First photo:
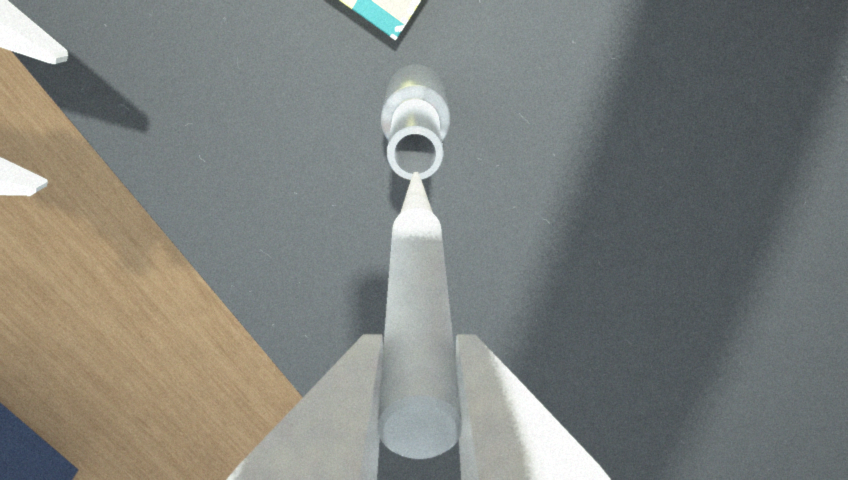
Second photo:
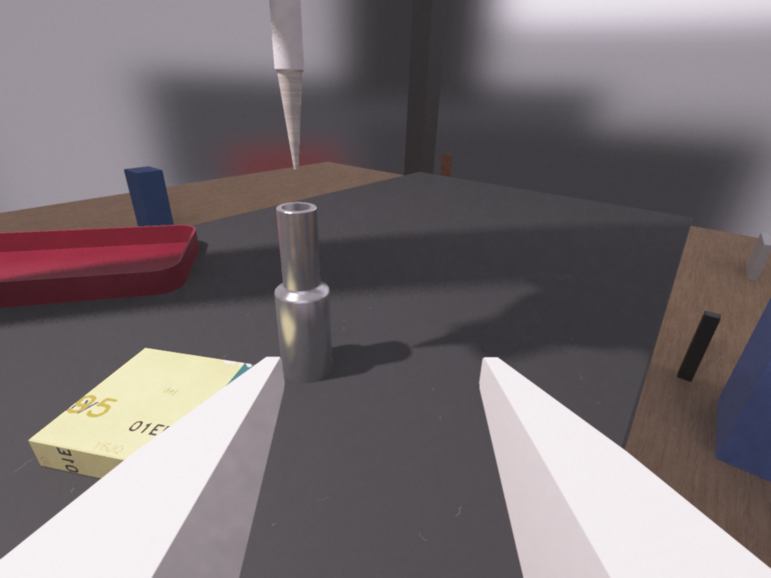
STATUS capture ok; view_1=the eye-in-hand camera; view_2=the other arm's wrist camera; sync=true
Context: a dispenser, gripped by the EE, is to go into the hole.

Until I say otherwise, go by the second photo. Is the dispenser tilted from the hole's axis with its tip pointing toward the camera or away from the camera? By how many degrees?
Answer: 0°
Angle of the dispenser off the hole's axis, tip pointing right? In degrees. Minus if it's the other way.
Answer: 0
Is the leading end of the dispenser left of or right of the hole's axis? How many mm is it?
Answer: 1 mm right
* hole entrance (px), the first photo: (415,154)
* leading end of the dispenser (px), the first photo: (415,174)
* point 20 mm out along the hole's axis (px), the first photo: (414,171)
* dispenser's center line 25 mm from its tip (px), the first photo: (416,201)
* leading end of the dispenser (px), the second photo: (296,169)
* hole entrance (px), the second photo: (296,207)
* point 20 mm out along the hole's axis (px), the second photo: (294,170)
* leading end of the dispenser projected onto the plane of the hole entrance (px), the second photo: (298,206)
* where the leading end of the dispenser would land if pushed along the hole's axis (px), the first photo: (416,157)
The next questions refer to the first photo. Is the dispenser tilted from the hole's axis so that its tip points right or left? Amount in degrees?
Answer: 0°
